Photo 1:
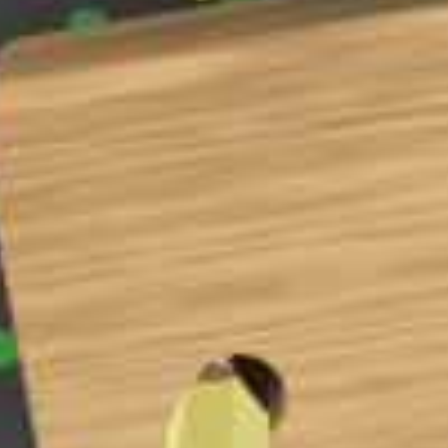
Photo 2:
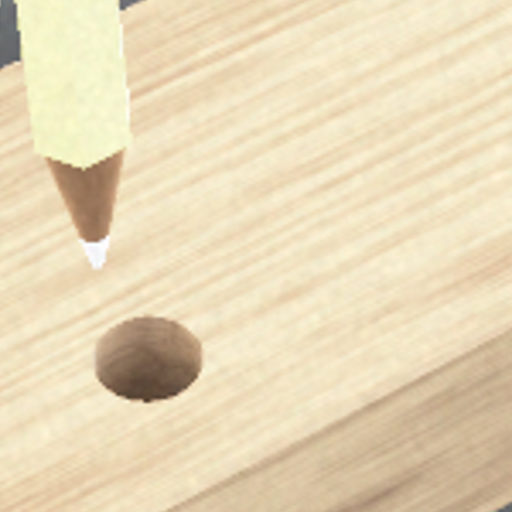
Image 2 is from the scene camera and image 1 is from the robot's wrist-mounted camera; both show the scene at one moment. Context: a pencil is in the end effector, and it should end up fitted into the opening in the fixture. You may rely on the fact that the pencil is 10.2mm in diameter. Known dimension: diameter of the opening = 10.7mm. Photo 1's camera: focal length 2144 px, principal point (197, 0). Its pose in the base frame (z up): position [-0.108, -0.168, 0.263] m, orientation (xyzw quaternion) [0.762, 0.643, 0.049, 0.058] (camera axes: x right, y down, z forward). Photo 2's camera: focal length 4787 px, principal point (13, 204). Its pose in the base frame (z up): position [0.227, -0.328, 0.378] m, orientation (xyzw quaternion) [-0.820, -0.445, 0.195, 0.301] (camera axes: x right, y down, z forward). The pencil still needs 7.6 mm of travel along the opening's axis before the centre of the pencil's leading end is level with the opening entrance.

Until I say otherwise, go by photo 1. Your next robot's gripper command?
Swing the pencil's rear end 2 deg right, pivoting on its leading end. Move the pencil 0.0017 m right and 0.0069 m to the far side. Then push it straight in.
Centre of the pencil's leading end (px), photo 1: (223, 362)
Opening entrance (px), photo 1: (240, 399)
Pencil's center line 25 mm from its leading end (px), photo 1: (217, 443)
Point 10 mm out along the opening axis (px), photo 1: (242, 430)
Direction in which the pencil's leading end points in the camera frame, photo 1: [0.04, -0.15, 0.99]
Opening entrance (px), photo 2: (147, 358)
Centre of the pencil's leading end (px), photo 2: (97, 263)
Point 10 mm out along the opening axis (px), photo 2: (144, 290)
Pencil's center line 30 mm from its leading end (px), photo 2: (72, 49)
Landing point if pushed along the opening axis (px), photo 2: (100, 315)
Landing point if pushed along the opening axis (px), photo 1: (222, 341)
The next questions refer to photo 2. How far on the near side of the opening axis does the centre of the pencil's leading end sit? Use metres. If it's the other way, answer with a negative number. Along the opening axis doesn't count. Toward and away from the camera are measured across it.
-0.0057
